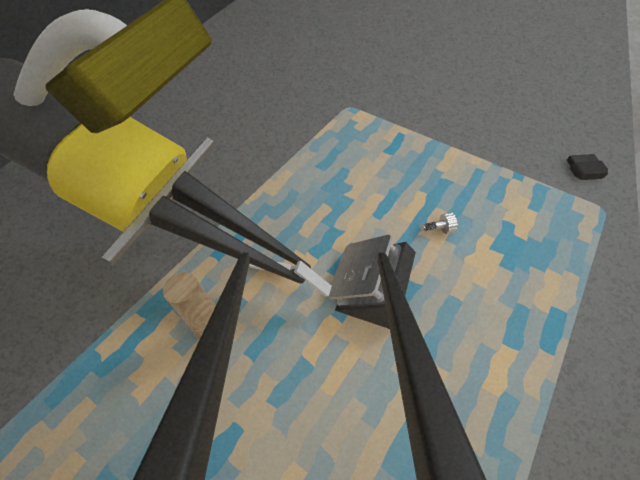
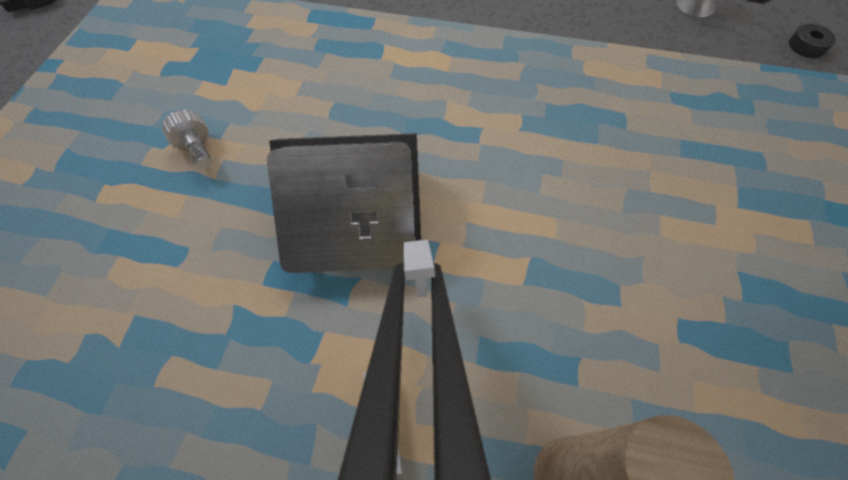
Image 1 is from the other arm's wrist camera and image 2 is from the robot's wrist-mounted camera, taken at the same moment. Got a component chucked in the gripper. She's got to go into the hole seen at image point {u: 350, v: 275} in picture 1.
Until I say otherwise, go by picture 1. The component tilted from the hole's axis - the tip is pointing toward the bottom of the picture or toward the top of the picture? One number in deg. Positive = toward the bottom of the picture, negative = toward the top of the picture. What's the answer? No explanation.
0

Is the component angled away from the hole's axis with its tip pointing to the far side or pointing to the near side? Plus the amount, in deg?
2 degrees to the far side

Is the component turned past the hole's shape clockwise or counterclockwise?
counterclockwise

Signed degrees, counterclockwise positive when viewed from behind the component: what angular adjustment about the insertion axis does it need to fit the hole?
-4

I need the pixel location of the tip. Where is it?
[325, 291]

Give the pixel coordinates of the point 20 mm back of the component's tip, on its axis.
[308, 278]

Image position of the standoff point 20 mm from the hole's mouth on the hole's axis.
[334, 260]

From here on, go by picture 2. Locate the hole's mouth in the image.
[364, 225]

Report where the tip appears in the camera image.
[417, 252]

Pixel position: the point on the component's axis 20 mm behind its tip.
[419, 268]

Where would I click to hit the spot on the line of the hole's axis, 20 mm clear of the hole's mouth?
[358, 238]

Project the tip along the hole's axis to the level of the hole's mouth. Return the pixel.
[416, 245]

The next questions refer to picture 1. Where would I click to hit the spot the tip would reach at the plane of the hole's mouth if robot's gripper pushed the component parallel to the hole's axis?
[333, 298]

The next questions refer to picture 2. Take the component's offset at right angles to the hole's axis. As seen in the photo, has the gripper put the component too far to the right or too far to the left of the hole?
It has put it too far to the right.

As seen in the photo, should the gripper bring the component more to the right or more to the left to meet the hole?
It should bring it more to the left.
